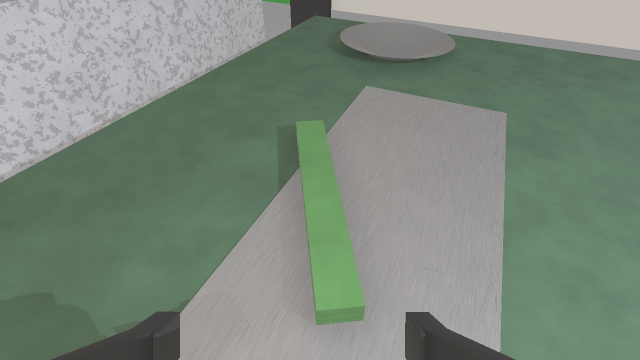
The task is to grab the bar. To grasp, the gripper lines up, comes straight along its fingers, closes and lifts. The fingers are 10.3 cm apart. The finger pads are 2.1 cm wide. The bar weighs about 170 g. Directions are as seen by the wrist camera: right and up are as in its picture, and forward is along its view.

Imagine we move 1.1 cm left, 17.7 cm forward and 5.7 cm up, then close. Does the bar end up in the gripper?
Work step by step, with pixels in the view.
Open fingertips: [245, 193] and [348, 193]
Their height above the table: 1.4 cm
Way in: clear.
The fingers overlap it by 2.4 cm from their tips.
Width at the pads: 3.5 cm
Once gripped, the pads press on it head-on.
Weight: about 170 g
Center of mass: [320, 194]
The pads can hold that.
Answer: Yes
